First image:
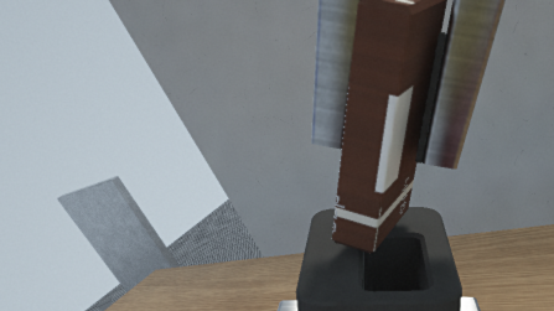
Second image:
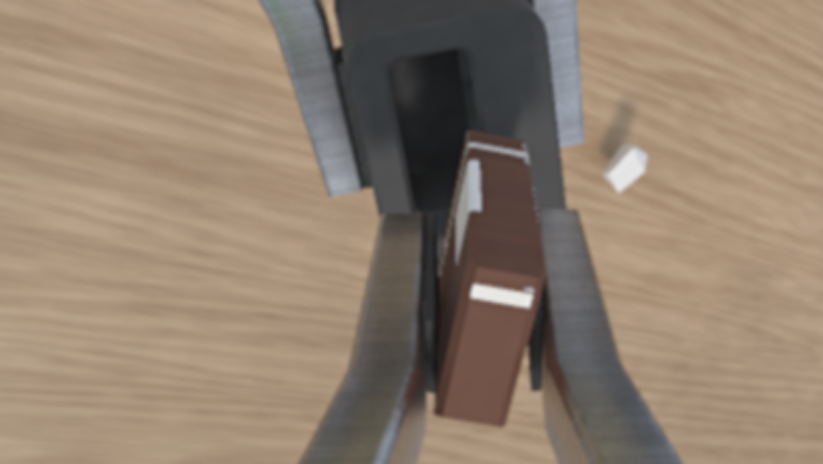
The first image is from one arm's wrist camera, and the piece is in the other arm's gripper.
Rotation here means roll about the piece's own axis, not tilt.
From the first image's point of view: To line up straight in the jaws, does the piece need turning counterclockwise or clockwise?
counterclockwise
